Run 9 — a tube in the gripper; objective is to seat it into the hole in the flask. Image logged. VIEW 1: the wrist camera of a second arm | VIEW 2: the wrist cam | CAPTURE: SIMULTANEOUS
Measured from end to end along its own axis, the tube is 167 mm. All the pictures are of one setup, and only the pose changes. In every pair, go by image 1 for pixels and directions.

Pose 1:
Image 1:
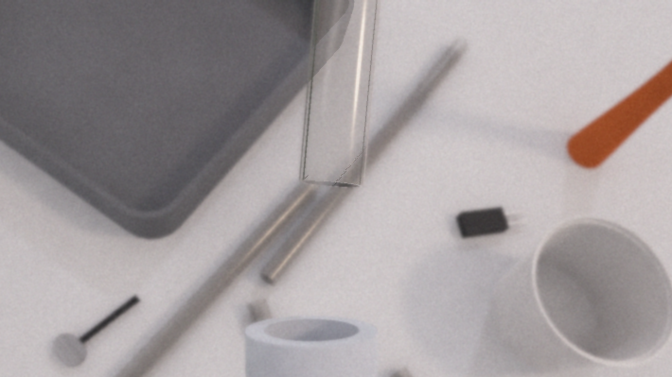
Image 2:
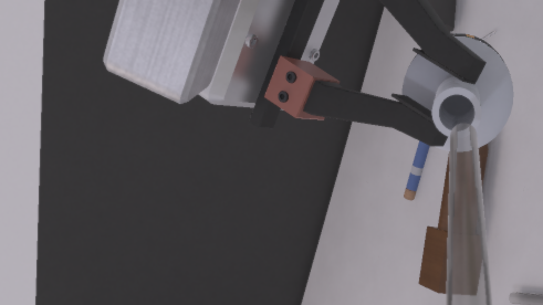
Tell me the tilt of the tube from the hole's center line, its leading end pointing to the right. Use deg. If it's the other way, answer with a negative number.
-5
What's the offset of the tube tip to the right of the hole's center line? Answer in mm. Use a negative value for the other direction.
2.5
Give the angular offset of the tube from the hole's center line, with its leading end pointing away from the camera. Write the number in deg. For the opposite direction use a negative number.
-3
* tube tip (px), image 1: (331, 184)
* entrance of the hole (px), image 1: (311, 329)
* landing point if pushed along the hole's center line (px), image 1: (330, 322)

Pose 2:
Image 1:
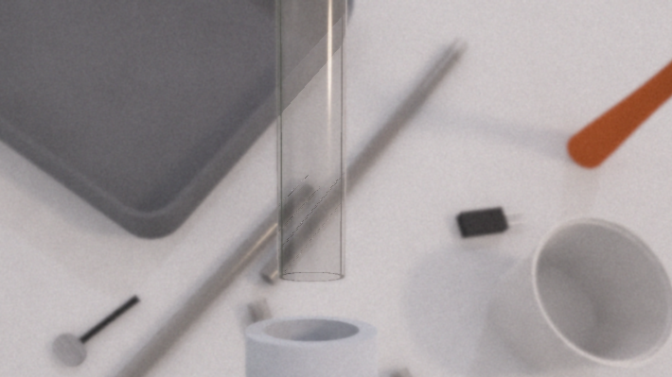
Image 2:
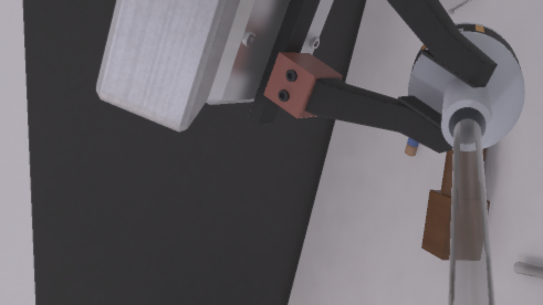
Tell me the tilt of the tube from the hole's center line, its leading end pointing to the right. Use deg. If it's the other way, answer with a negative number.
0
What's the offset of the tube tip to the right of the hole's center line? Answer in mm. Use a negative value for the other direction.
0.0
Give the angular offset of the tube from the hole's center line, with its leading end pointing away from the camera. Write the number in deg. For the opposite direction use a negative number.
0
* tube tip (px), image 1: (311, 276)
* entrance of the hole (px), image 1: (311, 329)
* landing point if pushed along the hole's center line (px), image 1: (311, 329)

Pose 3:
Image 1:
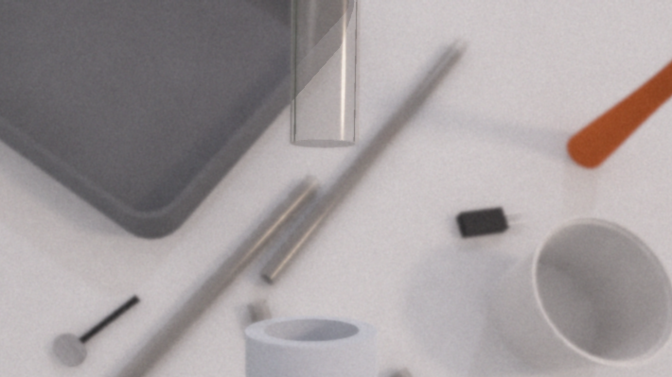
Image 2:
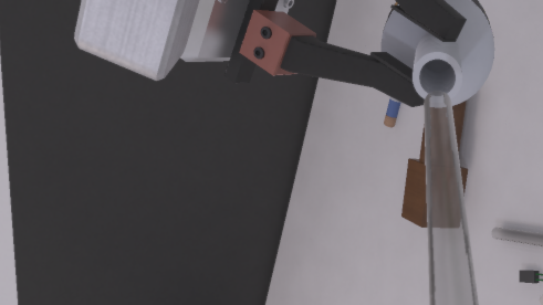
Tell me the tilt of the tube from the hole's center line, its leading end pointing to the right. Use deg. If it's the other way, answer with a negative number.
-1
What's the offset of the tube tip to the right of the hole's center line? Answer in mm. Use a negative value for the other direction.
1.6
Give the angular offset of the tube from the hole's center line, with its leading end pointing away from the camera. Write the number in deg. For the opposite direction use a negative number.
-2
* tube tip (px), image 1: (324, 143)
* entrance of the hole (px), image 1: (311, 329)
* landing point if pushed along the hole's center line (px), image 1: (323, 327)

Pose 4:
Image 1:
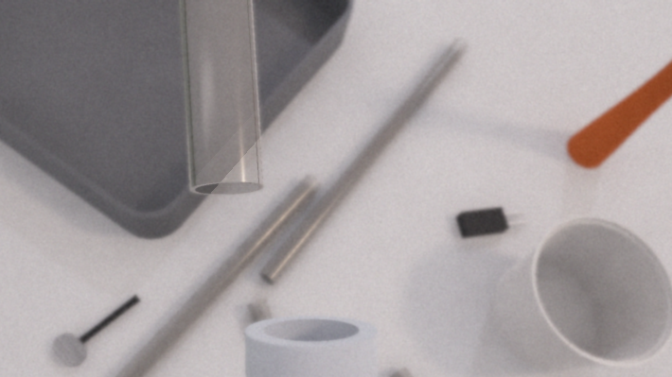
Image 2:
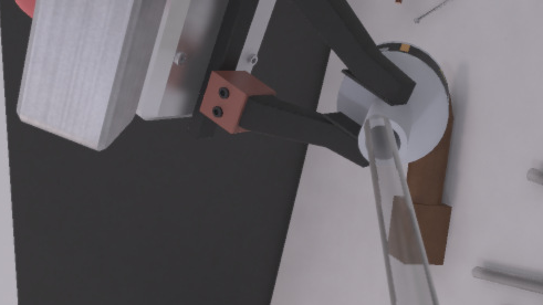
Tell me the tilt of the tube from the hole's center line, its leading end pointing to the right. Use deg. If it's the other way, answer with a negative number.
3
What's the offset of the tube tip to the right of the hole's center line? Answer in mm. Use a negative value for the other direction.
-9.9
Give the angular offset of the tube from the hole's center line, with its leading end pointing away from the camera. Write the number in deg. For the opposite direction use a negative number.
-9
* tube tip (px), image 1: (227, 188)
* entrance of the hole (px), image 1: (311, 329)
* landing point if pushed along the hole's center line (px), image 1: (229, 337)
